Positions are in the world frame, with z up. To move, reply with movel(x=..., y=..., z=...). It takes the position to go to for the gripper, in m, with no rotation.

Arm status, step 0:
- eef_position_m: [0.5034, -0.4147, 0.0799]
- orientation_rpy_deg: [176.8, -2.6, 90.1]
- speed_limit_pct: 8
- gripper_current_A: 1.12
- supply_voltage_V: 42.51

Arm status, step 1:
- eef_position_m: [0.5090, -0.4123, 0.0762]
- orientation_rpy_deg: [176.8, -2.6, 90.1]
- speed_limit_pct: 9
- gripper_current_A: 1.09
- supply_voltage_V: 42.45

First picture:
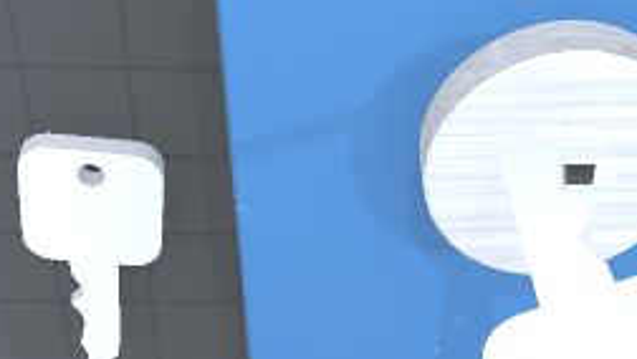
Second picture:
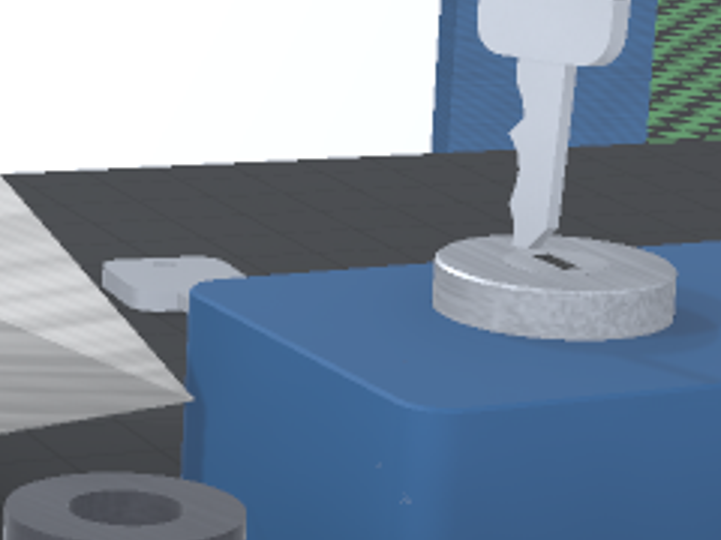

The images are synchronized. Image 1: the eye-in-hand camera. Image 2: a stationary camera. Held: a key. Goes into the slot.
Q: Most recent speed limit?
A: 9%

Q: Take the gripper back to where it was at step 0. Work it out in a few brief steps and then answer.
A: Now at [0.5090, -0.4123, 0.0762]
Move by [-0.0056, -0.0024, 0.0037]
x: 0.5090 - 0.0056 = 0.5034
y: -0.4123 - 0.0024 = -0.4147
z: 0.0762 + 0.0037 = 0.0799
So: movel(x=0.5034, y=-0.4147, z=0.0799)

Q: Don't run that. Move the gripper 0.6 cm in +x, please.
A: movel(x=0.5150, y=-0.4123, z=0.0762)

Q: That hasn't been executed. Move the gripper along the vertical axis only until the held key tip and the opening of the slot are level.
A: movel(x=0.5090, y=-0.4123, z=0.0726)
